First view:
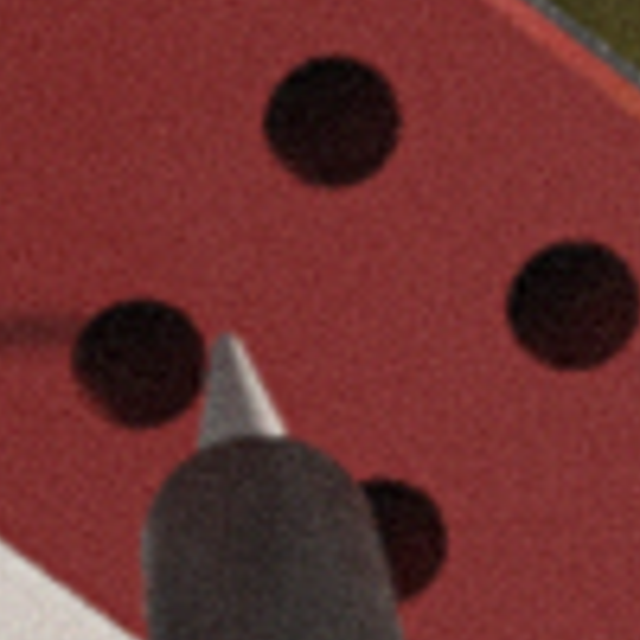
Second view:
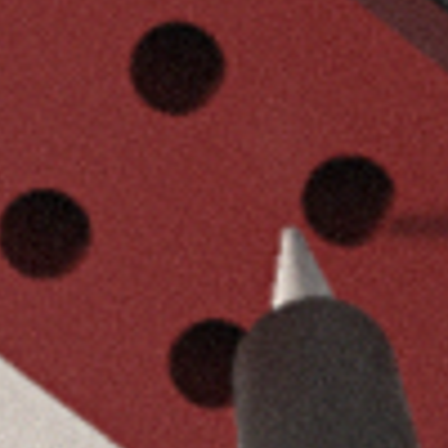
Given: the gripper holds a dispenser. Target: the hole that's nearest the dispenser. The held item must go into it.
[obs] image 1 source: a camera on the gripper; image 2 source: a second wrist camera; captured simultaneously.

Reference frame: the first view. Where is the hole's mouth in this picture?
[139, 364]
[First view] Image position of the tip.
[225, 344]
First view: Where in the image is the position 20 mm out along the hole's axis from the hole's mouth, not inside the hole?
[168, 485]
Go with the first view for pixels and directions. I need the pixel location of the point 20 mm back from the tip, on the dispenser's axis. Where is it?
[245, 467]
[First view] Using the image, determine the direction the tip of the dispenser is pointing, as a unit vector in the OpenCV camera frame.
[0.00, -0.16, 0.99]
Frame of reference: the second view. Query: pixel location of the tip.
[292, 235]
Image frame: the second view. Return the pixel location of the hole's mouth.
[349, 201]
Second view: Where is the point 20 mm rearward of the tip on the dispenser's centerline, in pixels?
[306, 320]
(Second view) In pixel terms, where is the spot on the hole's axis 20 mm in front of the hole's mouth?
[356, 280]
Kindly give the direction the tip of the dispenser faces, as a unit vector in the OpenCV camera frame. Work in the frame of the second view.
[0.00, -0.16, 0.99]
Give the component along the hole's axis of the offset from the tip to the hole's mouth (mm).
3.0
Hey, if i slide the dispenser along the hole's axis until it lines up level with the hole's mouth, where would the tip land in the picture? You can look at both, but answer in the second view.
[292, 224]
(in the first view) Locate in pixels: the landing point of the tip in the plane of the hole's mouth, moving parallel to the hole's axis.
[220, 329]
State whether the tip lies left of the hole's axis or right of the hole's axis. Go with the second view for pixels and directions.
left
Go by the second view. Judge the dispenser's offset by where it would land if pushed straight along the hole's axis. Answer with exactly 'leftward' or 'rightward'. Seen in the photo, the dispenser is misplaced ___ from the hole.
leftward
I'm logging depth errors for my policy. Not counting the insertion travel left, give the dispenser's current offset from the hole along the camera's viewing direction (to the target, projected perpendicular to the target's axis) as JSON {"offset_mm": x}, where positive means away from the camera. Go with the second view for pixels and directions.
{"offset_mm": 1.6}
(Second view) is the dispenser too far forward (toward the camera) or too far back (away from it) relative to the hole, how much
too far back, 1.6 mm
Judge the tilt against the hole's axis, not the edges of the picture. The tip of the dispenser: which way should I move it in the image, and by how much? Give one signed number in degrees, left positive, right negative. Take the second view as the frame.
-3°
